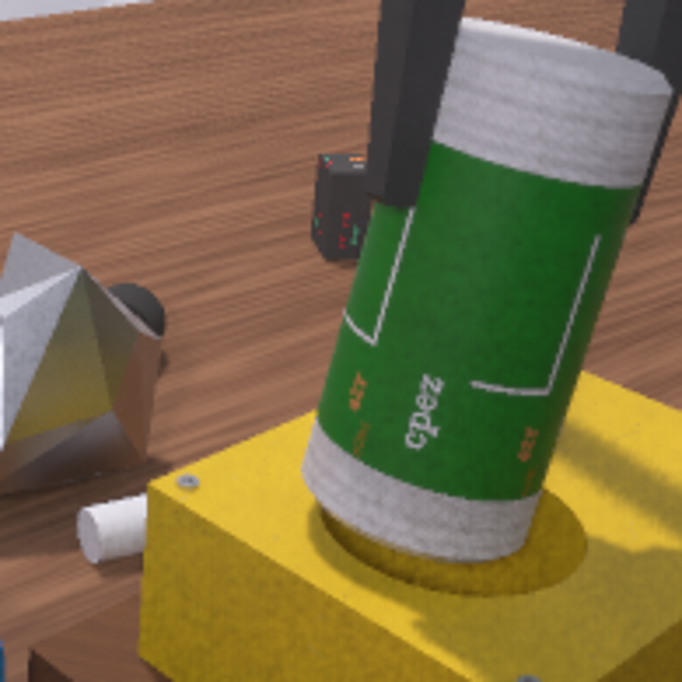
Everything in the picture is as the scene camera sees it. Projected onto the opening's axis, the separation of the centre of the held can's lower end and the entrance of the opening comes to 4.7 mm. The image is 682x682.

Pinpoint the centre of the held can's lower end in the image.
[409, 507]
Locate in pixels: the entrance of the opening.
[451, 519]
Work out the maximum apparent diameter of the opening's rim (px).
271
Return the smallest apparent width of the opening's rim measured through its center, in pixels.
136
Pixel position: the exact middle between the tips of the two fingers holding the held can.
[503, 215]
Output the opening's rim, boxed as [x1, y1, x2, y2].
[319, 452, 586, 597]
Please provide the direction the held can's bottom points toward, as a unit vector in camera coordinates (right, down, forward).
[-0.21, 0.94, 0.27]
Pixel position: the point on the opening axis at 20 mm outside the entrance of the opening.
[464, 426]
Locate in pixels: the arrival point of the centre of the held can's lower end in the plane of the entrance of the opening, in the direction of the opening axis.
[407, 528]
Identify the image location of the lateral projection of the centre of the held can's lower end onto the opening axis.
[454, 498]
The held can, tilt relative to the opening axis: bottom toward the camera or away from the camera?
Toward
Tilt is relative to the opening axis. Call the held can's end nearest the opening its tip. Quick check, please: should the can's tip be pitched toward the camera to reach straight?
No
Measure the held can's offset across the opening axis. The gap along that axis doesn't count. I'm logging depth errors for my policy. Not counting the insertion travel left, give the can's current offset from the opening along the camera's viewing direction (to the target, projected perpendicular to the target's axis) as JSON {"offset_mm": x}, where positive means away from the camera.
{"offset_mm": -6}
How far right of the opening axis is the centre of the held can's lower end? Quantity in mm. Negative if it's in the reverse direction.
-8
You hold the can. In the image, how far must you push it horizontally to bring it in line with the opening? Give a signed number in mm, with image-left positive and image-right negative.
-8 mm
